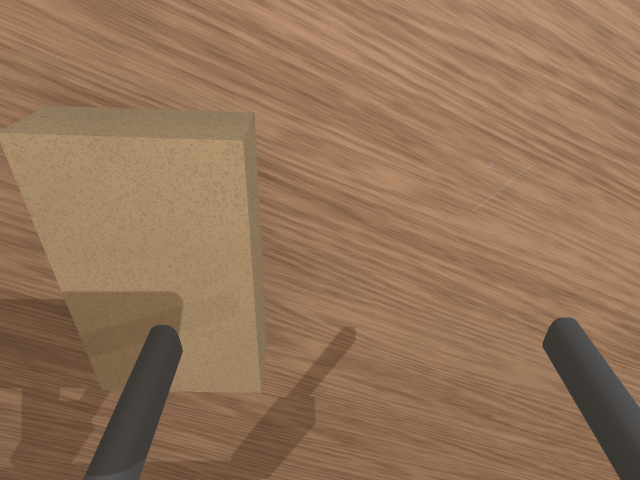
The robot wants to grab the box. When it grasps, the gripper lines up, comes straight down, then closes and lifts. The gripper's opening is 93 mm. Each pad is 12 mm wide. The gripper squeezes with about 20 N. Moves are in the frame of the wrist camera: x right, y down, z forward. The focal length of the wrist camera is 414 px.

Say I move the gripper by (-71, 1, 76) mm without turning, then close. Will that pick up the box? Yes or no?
Yes

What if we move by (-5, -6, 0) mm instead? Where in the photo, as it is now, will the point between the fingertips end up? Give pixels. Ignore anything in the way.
(341, 310)

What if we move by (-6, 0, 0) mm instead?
(337, 334)

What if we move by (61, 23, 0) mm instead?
(599, 423)

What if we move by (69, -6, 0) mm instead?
(629, 310)

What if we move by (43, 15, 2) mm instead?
(525, 390)

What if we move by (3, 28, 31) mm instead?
(363, 397)

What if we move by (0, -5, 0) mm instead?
(362, 314)

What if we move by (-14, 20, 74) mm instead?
(313, 341)
